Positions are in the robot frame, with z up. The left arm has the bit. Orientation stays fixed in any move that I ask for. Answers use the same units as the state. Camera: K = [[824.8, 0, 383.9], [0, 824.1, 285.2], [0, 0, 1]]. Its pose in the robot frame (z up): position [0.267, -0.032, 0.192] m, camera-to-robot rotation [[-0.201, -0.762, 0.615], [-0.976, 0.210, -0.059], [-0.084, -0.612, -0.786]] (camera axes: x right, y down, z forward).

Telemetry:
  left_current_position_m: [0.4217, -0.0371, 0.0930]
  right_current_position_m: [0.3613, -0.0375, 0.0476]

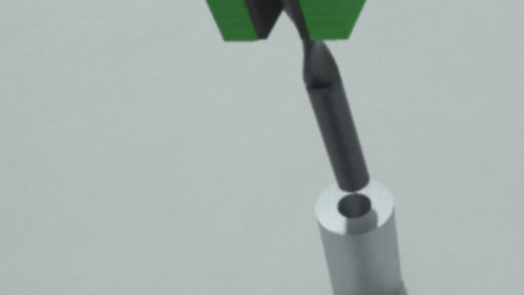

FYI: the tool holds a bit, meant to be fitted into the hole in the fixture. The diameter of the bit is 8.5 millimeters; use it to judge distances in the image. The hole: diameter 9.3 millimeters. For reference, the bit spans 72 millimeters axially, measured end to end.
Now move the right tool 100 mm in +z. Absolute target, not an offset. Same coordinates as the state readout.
[0.3613, -0.0375, 0.1476]
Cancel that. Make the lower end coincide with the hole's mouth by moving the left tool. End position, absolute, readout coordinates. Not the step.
[0.4223, -0.0362, 0.0844]
